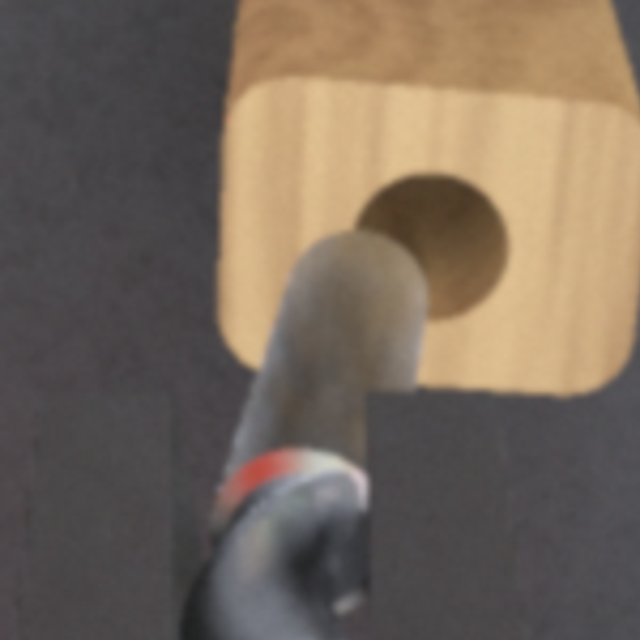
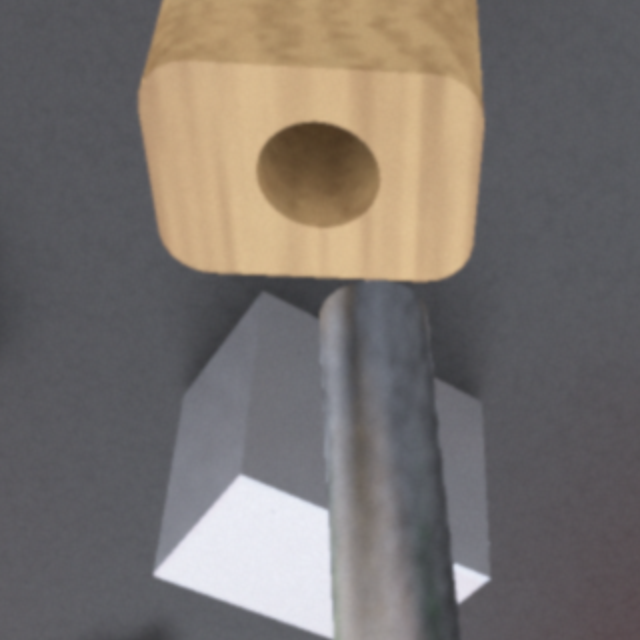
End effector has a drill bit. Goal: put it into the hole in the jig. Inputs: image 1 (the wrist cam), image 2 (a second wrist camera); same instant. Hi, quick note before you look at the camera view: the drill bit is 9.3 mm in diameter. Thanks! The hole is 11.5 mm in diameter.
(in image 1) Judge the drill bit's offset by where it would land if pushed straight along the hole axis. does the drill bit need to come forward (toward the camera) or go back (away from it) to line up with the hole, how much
back, 3.1 mm

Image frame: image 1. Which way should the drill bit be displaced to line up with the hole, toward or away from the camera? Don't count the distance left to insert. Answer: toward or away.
away

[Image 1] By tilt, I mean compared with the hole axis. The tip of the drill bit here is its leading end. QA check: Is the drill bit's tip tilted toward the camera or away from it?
The tip is tilted 7° away from the camera.

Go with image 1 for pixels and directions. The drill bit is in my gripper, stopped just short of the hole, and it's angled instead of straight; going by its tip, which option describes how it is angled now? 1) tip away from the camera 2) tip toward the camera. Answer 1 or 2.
1

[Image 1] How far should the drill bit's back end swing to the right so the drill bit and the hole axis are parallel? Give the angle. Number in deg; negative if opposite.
+4

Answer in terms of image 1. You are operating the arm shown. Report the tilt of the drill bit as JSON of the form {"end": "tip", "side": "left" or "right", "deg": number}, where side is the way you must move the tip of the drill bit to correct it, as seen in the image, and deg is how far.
{"end": "tip", "side": "left", "deg": 4}

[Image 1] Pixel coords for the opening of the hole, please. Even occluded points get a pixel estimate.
(430, 248)

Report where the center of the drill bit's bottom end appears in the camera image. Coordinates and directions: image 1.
(358, 295)

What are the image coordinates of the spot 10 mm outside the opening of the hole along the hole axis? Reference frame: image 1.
(434, 304)

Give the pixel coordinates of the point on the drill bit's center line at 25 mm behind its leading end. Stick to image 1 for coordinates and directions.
(328, 424)

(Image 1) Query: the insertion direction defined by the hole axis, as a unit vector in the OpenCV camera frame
[-0.09, -0.55, 0.83]

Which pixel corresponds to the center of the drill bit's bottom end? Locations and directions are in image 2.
(373, 310)

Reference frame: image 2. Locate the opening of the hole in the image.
(318, 176)

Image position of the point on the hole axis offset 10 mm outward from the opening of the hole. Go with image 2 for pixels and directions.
(312, 245)

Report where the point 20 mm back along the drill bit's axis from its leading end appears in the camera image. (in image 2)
(387, 503)

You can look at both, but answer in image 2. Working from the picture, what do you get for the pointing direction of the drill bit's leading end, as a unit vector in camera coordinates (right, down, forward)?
[-0.10, -0.86, 0.51]

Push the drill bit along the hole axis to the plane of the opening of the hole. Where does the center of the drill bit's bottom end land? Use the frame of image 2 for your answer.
(376, 202)

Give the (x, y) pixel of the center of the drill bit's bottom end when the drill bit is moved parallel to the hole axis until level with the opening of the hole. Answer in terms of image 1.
(357, 208)

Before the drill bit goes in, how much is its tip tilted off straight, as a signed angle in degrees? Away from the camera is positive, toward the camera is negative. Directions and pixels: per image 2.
-6°
